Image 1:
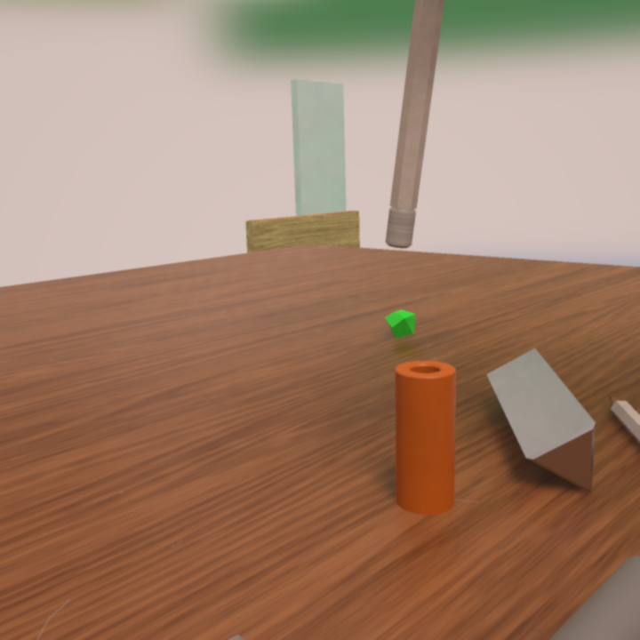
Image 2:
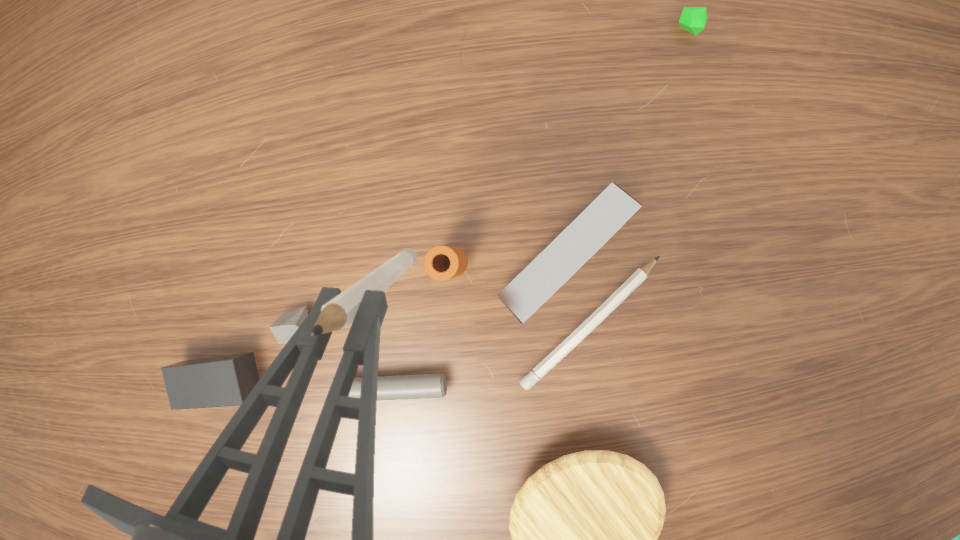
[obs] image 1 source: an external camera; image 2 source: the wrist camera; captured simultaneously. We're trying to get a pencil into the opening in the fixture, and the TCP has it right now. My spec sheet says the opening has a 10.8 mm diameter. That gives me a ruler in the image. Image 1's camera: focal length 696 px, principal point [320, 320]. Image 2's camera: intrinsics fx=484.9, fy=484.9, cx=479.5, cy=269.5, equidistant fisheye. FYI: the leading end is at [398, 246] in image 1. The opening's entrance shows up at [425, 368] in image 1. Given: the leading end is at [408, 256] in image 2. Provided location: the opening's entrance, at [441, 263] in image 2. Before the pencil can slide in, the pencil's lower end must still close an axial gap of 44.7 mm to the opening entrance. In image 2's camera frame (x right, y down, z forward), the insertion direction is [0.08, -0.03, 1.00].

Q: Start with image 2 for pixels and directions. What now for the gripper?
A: Tilt the pencil's back end 2° to the left and 8° toward the top of the picture, pivoting on its leading end. Move the pencil 0.0096 m to the right and 0.0038 m toward the bottom of the picture. Then slide it straight in.
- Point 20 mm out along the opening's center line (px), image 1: [425, 314]
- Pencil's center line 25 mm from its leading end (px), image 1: [407, 172]
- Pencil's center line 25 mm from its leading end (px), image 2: [398, 264]
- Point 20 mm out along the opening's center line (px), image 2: [435, 263]
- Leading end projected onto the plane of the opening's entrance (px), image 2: [425, 256]
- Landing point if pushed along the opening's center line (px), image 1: [399, 371]
